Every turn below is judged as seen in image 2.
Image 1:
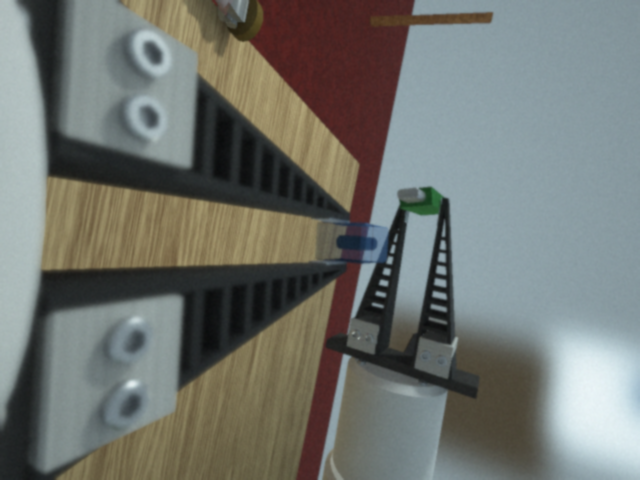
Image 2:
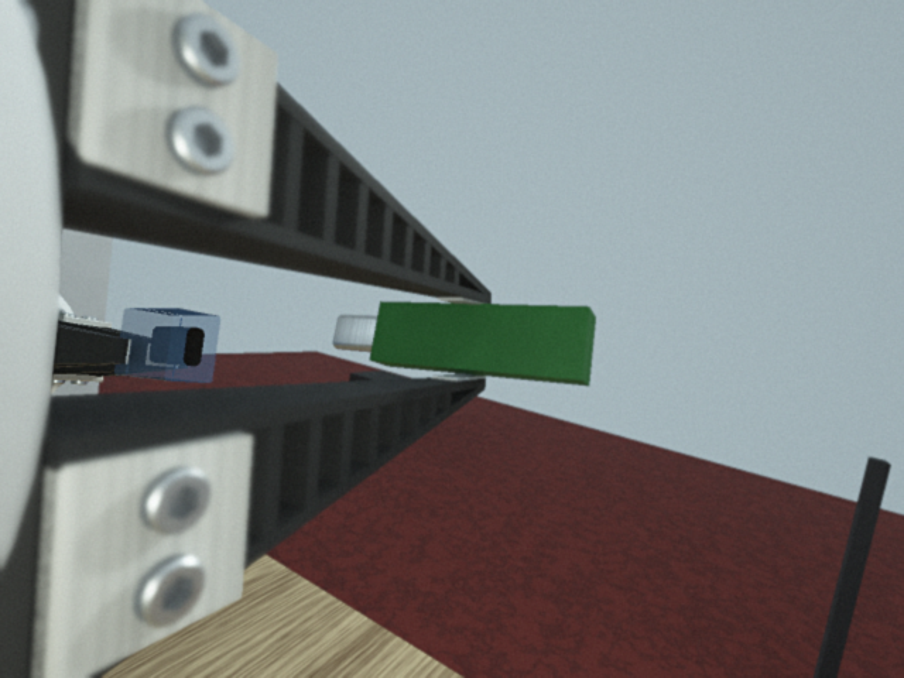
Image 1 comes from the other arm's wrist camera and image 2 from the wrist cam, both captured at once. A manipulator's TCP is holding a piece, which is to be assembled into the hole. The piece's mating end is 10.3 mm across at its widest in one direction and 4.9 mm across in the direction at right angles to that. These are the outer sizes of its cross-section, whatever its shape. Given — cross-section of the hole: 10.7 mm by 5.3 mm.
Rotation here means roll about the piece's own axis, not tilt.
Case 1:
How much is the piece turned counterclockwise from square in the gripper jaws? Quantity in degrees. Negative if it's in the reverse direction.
-12

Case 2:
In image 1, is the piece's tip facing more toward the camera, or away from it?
Toward

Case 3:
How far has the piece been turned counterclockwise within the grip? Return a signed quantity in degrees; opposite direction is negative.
-12
